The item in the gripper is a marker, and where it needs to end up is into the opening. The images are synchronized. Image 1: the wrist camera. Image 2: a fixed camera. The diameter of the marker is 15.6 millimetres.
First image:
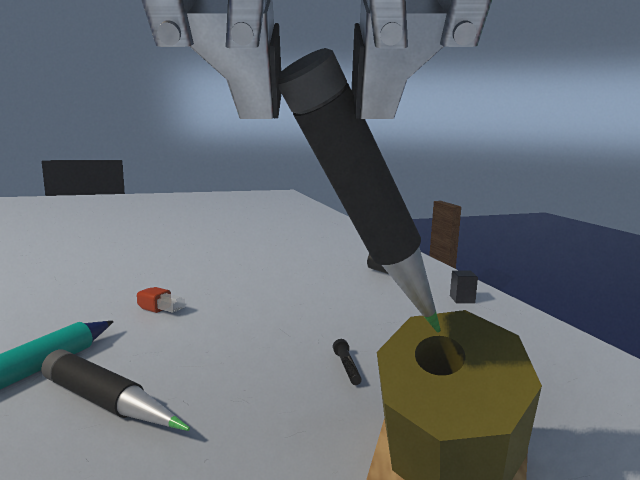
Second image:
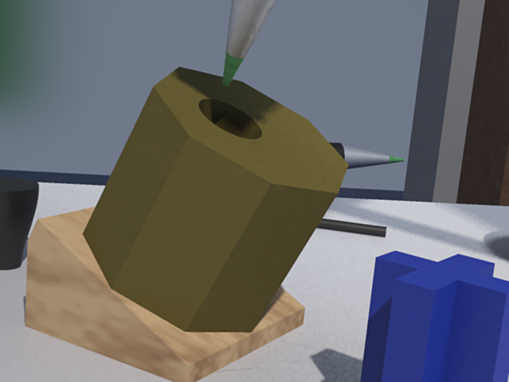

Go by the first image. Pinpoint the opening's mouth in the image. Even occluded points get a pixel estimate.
(439, 354)
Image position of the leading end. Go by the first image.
(438, 330)
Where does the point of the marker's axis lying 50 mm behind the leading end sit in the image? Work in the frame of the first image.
(378, 213)
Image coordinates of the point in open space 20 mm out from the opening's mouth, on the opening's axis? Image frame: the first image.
(440, 313)
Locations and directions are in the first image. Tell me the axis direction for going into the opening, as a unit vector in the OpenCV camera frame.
[0.15, 0.78, 0.61]
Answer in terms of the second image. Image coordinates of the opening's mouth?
(230, 118)
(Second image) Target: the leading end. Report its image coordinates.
(225, 83)
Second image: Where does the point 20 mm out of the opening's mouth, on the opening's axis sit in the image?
(270, 44)
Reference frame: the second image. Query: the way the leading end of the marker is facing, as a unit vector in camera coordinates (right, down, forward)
[-0.27, 0.68, 0.68]
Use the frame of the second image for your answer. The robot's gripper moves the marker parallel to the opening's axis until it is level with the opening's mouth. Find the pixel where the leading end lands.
(213, 107)
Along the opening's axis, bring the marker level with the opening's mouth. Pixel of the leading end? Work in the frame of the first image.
(438, 343)
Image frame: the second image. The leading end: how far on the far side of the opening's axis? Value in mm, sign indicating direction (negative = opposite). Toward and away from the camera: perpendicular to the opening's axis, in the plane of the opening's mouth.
1.1
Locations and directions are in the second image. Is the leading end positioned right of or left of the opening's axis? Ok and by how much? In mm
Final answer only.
Left, 4.7 mm
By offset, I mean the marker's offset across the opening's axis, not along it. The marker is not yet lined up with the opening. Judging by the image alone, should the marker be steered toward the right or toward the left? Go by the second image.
Toward the right
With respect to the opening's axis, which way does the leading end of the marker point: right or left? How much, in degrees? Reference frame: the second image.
Right, 7.5 deg
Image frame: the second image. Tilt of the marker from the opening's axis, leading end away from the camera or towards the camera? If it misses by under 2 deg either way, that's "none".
Away
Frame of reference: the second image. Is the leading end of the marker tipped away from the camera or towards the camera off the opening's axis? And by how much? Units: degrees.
Away, 17.9 deg
